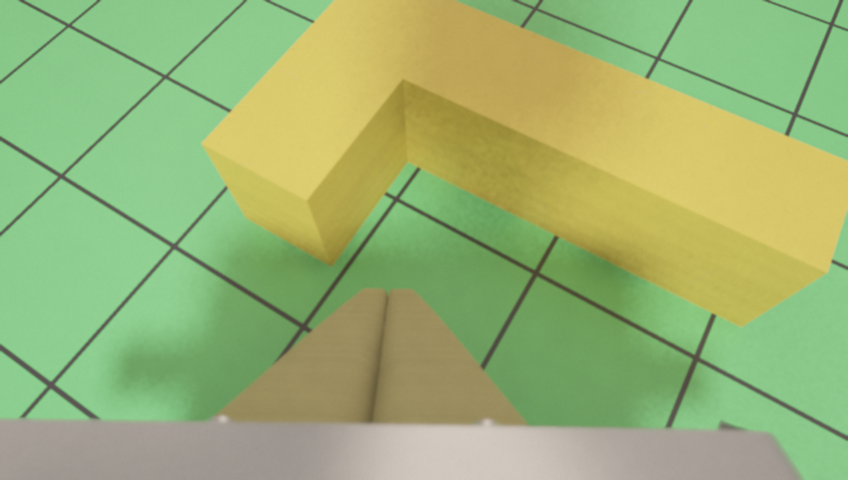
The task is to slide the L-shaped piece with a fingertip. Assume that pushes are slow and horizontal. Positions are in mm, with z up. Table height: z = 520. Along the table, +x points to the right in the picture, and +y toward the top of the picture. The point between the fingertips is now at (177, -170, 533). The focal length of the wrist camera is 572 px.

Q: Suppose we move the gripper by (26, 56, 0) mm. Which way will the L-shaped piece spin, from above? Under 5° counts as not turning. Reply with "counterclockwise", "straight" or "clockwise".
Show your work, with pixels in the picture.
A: The push goes from (389, 314) to (489, 119).
In the picture, it goes mostly up.
The center of mass is at (495, 143). Projected to the push's height, it's at (493, 154).
The push's line passes left of the center of mass.
Pushing up, left of the center of mass, turns it clockwise.
Answer: clockwise

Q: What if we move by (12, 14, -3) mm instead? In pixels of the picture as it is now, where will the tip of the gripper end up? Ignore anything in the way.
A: (439, 265)

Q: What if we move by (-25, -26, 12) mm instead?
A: (251, 425)
